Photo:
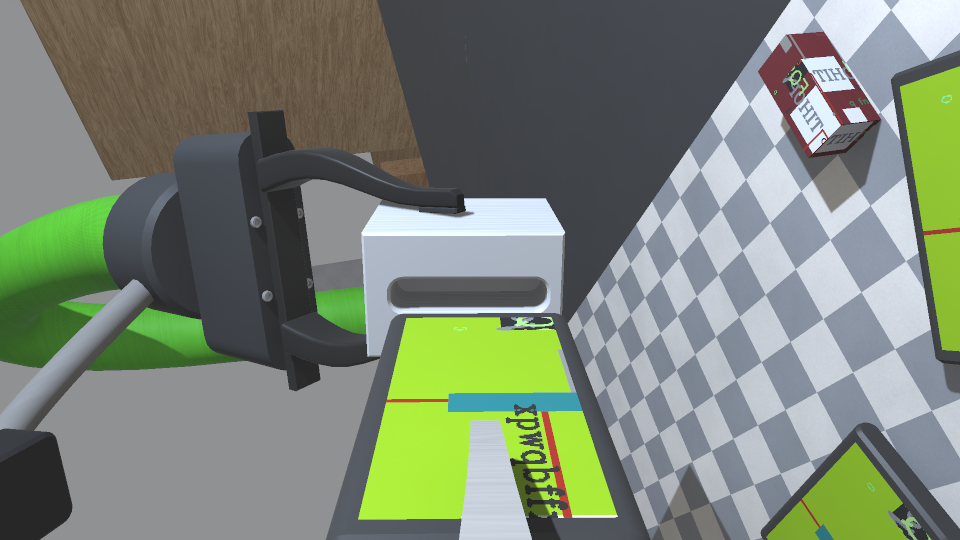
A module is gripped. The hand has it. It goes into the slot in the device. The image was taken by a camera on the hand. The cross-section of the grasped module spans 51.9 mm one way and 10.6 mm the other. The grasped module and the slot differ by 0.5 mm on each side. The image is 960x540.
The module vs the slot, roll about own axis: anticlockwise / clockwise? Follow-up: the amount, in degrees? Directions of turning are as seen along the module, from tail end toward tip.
0.0°
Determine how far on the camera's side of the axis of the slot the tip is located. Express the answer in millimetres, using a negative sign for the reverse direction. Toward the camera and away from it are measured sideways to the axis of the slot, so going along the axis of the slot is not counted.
-0.1
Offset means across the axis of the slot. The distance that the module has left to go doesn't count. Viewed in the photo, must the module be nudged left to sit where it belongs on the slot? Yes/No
Yes
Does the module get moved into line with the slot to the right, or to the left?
left
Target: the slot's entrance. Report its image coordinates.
(468, 295)
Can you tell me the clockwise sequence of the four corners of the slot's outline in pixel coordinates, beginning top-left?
(389, 279), (547, 279), (546, 311), (390, 312)
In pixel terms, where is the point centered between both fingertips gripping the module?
(484, 488)
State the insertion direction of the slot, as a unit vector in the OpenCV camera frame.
[-0.02, -0.29, 0.96]
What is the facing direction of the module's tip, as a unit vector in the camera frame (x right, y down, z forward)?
[-0.02, -0.29, 0.96]
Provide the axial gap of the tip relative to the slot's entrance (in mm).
29.3
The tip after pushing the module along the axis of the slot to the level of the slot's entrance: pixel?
(477, 295)
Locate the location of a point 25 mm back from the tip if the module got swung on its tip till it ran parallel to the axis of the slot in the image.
(480, 364)
